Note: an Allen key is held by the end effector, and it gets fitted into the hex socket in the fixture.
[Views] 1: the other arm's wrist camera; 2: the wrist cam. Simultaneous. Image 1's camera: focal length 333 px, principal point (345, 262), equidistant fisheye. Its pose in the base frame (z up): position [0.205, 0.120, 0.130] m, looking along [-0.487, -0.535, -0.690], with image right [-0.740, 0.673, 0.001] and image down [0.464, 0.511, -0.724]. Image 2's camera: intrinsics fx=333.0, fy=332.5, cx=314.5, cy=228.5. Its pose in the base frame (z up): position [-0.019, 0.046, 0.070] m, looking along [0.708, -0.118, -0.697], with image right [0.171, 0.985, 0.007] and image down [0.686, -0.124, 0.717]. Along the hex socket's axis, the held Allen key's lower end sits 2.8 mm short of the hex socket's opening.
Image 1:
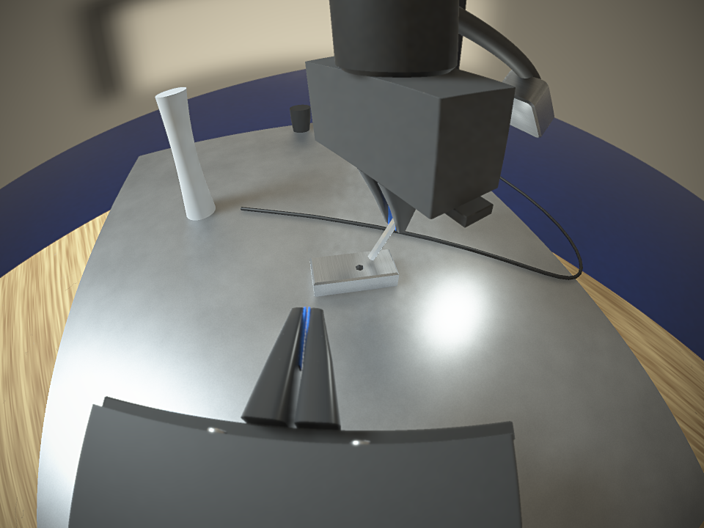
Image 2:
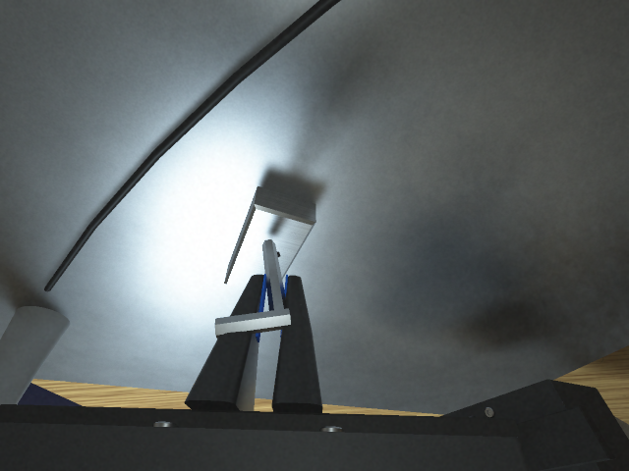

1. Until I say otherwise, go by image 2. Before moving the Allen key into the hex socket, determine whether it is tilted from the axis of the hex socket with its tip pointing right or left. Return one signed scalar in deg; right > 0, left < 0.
-7

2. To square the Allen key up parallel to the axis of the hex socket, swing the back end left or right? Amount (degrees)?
left, 7°

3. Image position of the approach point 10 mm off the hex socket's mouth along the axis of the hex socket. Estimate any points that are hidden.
(272, 272)

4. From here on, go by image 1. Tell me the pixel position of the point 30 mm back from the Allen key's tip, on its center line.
(393, 224)

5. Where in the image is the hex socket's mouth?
(359, 267)

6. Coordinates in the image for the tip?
(371, 258)

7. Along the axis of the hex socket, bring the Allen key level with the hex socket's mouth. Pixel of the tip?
(370, 261)

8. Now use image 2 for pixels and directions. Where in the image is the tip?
(268, 244)

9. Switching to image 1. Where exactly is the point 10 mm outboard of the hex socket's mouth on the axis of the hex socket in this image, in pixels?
(360, 256)

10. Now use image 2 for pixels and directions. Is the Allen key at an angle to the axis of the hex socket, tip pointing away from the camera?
yes

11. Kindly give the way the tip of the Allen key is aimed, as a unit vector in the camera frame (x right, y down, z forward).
[-0.19, -0.38, 0.90]

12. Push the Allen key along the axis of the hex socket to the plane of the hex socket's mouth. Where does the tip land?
(269, 239)

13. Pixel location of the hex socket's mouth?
(274, 254)

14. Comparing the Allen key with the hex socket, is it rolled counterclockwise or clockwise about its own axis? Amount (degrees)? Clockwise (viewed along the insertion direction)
Hard to tell from this view: somewhere between 3° counterclockwise and 33° counterclockwise. I'd look again from closer, or from another side.

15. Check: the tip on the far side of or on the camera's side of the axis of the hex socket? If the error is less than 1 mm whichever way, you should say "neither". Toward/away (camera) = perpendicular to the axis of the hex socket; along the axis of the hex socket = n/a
camera's side

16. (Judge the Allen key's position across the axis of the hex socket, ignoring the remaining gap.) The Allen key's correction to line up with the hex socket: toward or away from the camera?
Away

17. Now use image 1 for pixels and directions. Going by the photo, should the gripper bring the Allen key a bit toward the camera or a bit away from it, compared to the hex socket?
A bit toward the camera, 7.0 mm.
